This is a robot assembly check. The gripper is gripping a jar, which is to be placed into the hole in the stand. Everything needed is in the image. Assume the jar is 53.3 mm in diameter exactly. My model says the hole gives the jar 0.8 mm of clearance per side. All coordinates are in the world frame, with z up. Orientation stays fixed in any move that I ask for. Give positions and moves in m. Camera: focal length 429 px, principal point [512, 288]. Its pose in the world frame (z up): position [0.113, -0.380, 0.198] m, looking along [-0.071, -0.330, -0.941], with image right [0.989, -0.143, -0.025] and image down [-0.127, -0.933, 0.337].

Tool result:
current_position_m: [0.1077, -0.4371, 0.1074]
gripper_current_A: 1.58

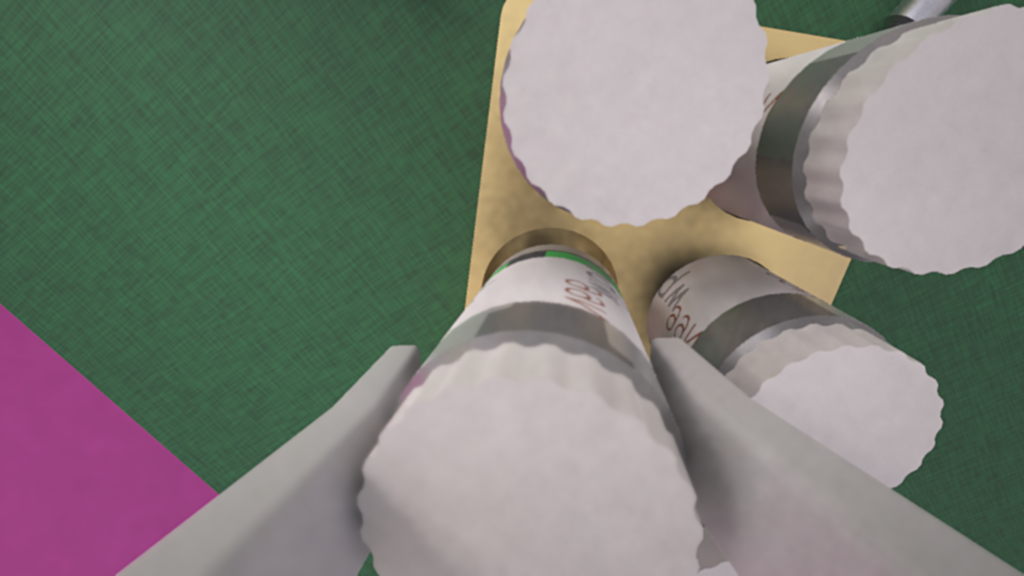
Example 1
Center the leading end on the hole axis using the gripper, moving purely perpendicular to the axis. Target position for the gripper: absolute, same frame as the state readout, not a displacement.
[0.1079, -0.4337, 0.1074]

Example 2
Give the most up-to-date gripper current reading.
1.58 A

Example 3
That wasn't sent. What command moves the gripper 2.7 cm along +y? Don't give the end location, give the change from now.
[0.0000, 0.0270, 0.0000]
